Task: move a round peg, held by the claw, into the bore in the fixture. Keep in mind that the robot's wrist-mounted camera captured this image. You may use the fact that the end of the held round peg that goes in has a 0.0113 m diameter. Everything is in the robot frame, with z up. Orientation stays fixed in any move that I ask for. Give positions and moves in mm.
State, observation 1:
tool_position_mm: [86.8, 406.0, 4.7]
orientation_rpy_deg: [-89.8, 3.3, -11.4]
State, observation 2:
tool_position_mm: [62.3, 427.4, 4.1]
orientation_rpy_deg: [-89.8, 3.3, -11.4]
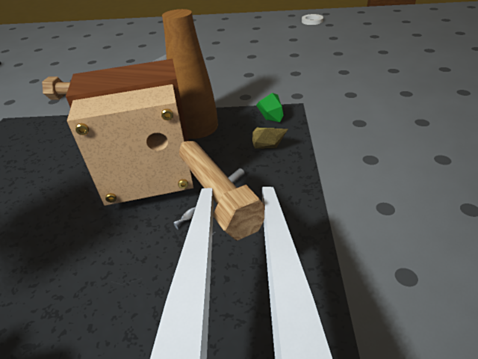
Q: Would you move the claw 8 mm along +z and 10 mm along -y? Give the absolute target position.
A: [62.3, 417.4, 12.1]

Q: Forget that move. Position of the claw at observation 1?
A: [86.8, 406.0, 4.7]

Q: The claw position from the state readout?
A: [62.3, 427.4, 4.1]
